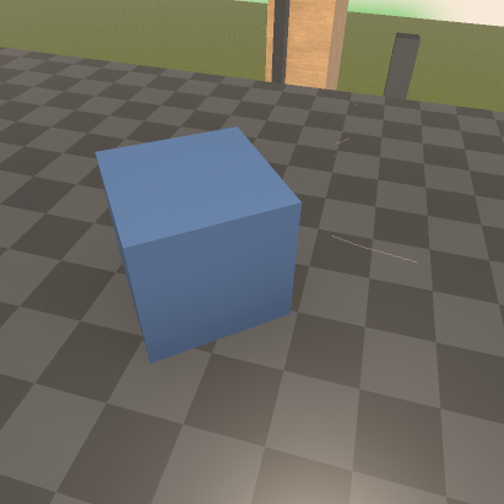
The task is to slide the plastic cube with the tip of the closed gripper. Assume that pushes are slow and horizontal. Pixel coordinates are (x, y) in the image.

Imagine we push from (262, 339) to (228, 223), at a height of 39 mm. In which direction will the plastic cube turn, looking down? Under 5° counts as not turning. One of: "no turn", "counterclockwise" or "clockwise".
counterclockwise
